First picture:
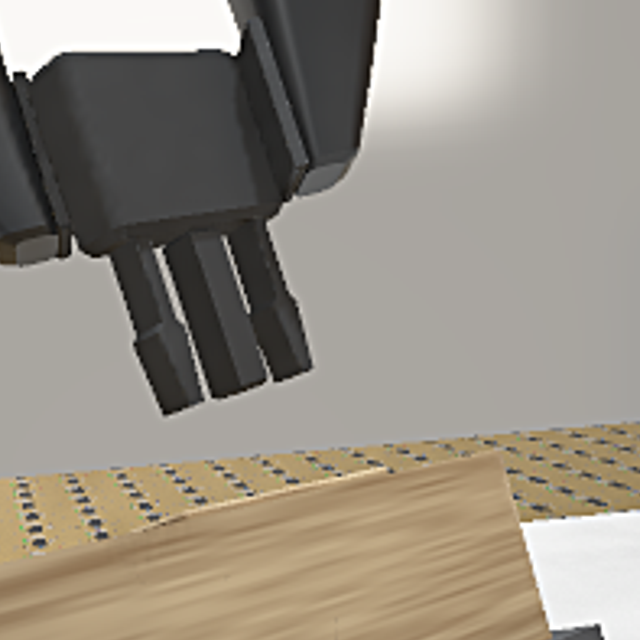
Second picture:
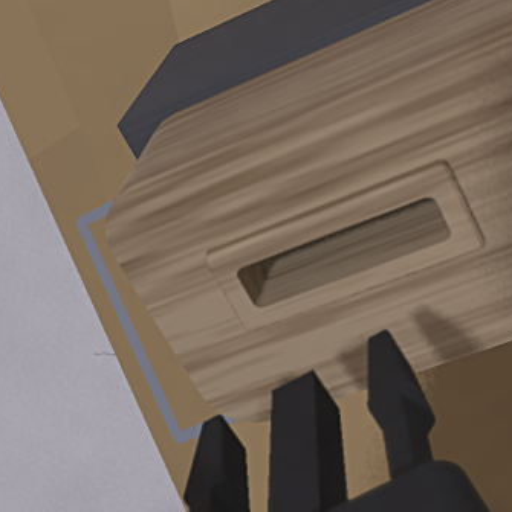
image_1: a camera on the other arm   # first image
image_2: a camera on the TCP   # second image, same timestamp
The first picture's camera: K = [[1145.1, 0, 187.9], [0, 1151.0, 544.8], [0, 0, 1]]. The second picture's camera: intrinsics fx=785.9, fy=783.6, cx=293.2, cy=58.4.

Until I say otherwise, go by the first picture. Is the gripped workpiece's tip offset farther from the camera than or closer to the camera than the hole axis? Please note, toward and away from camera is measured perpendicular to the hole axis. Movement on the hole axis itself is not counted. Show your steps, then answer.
The first picture: leading end at (241, 392), hole at (260, 497)
The second picture: leading end at (305, 396), hole at (341, 254)
Let g be the gap along the axis, d the offset away from the first picture's camera, and s the offset to the right in the first picture
s ≈ 1.0 mm
In the first picture it looks 11.4 mm out along the axis: 1.0 g - 0.06 d = 11.4
In the second picture it looks 12.7 mm out along the axis: 0.54 g + 0.82 d - 0.2 s = 12.7
Solving: g = 11.9 mm, d = 7.9 mm
Final answer: Farther

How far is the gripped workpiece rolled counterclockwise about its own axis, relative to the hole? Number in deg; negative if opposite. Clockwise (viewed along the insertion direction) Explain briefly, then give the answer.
Across its leading end, its midline runs from (226, 397) to (256, 386)
Matched to the hole, that would run from (228, 397) to (255, 386)
So it's rolled about 4° counterclockwise
Final answer: +4

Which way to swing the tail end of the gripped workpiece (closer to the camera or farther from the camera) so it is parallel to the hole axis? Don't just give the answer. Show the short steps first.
Leading end at (241, 392)
30 mm back along its center line: (150, 120)
If it were straight, that would be at (168, 124)
The difference has a component of 11.4 px closer to the camera
At about 3.69 px/mm, that's 11.4 / 3.69 = 3.1 mm
Its tail end leans asin(3.1 / 30) = 6° that way, so its leading end points farther from the camera
Final answer: Farther

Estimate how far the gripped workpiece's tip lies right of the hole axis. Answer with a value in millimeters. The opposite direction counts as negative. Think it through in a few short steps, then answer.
Leading end at (241, 392), hole at (260, 497)
Gap along the axis ≈ 11.9 mm
Pushed straight in, it lands at (270, 499)
Its miss has a component of 9.5 px right
Scale that way ≈ 9.68 px/mm
Offset = 9.5 / 9.68 = 1.0 mm
Final answer: +1.0

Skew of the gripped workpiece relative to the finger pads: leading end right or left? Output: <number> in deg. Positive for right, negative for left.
+3

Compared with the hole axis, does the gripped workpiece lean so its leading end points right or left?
Right

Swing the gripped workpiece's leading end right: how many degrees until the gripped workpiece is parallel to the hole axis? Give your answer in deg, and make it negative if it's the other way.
-3

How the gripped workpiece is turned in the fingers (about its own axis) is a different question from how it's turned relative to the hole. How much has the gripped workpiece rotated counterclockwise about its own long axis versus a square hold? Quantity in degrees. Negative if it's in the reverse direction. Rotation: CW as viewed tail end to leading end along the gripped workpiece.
+31
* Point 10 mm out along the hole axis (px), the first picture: (234, 401)
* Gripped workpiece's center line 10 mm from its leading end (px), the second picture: (308, 479)
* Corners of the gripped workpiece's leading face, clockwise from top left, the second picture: (200, 423), (387, 327), (412, 368), (228, 461)
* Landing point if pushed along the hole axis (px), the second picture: (312, 314)

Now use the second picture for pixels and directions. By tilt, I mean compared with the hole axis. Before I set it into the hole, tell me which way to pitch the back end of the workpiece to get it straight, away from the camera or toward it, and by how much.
Away from the camera by 5°

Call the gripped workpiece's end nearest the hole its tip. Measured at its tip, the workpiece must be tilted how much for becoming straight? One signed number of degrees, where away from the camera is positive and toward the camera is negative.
-5°
